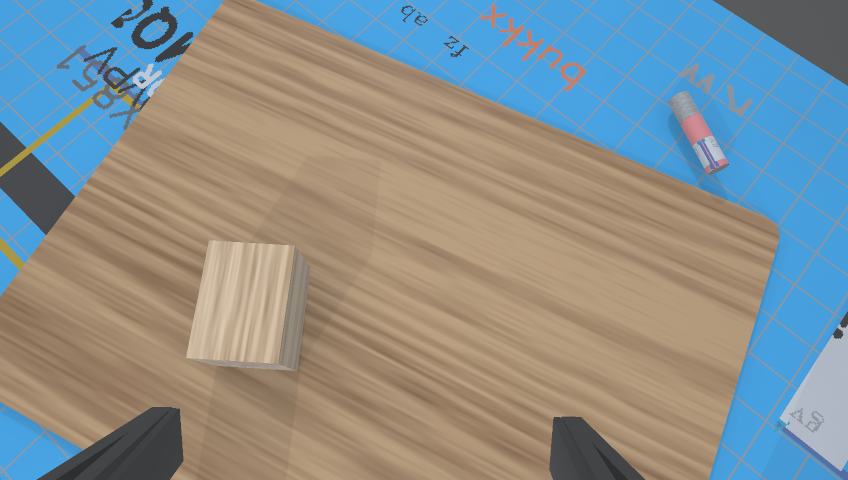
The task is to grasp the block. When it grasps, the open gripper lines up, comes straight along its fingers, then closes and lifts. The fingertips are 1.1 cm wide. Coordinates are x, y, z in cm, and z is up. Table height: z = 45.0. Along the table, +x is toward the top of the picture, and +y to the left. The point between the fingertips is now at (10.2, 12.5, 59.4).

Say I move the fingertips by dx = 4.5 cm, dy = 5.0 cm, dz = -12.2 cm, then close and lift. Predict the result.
It's held firmly, and lifts cleanly.
